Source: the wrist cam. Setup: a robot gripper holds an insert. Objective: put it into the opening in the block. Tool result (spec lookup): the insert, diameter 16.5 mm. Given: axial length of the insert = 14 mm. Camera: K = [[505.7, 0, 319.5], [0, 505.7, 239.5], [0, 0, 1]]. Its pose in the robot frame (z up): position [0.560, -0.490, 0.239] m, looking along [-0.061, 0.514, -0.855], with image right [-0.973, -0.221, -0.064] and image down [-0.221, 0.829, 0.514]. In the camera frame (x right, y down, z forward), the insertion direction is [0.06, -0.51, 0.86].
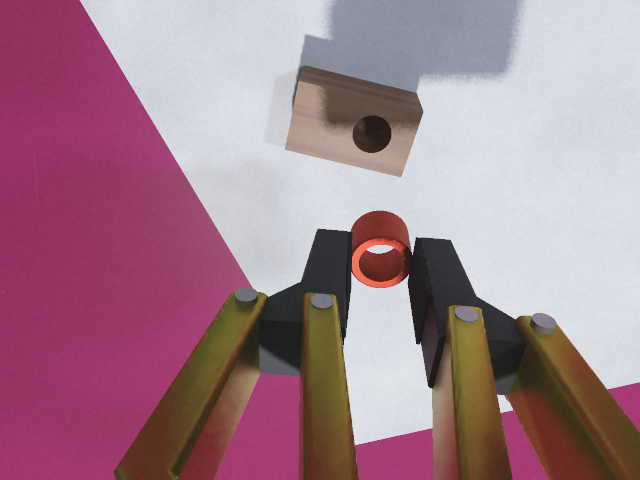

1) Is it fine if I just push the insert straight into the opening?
Yes. It's lined up and straight, so guide it straight in.
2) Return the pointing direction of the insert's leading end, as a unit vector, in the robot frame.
[0.00, 0.00, -1.00]
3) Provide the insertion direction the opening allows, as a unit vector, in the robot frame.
[0.00, 0.00, -1.00]
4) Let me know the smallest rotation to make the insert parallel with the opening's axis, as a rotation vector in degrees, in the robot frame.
[0, 0, 0]
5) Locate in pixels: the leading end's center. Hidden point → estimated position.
(379, 236)
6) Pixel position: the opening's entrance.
(371, 134)
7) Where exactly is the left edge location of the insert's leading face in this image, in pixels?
(350, 238)
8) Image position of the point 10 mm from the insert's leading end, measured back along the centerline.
(380, 255)
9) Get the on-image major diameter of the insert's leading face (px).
58 px
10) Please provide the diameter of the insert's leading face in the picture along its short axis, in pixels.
50 px
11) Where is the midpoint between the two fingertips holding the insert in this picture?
(380, 257)
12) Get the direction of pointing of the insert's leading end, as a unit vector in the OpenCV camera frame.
[0.06, -0.51, 0.86]
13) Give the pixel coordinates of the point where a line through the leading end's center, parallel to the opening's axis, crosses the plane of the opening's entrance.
(371, 134)
